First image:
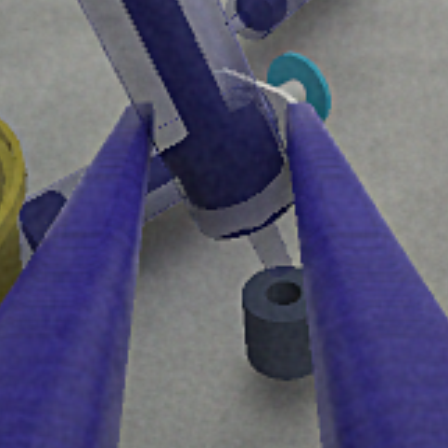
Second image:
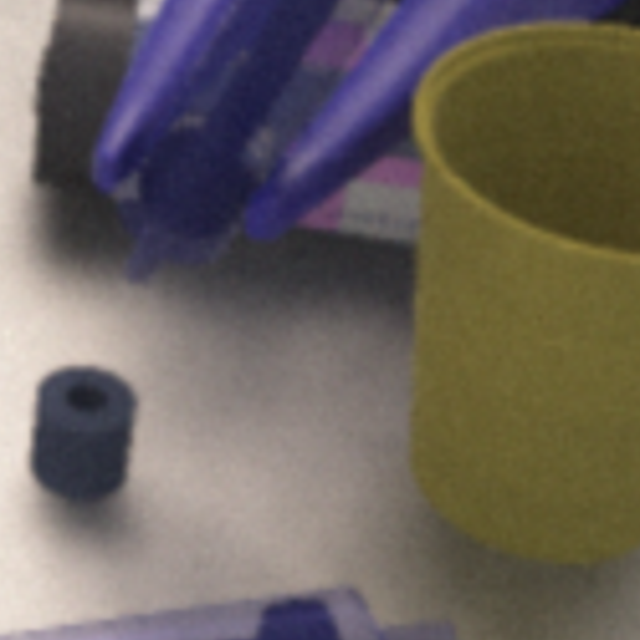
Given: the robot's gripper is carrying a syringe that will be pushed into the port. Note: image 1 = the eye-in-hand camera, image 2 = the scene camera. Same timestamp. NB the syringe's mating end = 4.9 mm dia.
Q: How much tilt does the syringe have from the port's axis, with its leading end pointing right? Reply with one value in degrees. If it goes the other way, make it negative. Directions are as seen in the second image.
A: -16.9
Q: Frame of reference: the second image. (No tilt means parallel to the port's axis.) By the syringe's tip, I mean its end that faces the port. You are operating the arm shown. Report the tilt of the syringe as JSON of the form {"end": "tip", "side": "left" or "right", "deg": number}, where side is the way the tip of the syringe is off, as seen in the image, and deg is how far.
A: {"end": "tip", "side": "left", "deg": 16.9}
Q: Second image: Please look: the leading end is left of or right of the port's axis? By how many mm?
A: Right, 4.8 mm
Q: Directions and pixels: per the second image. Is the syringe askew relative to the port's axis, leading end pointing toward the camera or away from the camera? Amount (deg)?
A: Away, 8.1°
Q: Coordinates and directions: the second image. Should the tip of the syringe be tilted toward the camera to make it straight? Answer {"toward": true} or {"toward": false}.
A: {"toward": true}
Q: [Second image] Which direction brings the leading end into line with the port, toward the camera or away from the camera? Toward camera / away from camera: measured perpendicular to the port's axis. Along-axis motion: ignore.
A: Toward
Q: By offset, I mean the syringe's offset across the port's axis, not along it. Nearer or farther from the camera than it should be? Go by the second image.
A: farther
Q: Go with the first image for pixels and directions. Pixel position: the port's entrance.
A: x=283, y=292
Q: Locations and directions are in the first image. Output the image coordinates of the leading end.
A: x=280, y=268
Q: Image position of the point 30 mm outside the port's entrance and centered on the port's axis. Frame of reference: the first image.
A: x=275, y=140
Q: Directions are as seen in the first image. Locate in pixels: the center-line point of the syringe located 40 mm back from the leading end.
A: x=168, y=39
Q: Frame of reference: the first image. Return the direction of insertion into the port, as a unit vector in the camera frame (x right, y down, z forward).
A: [0.08, 0.86, 0.50]
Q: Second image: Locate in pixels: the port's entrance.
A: x=86, y=398
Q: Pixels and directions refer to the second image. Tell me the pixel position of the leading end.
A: x=137, y=275
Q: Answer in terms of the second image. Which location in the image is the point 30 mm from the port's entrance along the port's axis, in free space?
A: x=107, y=232
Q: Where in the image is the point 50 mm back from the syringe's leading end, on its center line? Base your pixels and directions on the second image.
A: x=283, y=42
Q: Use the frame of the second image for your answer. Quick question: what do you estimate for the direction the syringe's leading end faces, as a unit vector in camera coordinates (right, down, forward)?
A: [-0.28, 0.69, 0.67]
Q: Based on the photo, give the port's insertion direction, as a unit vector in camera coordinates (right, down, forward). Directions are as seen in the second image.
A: [-0.02, 0.84, 0.54]
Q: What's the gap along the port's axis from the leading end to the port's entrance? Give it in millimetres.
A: 14.8 mm
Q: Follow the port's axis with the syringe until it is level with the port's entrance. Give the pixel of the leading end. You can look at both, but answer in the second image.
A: x=126, y=355
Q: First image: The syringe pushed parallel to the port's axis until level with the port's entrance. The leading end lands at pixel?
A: x=284, y=342
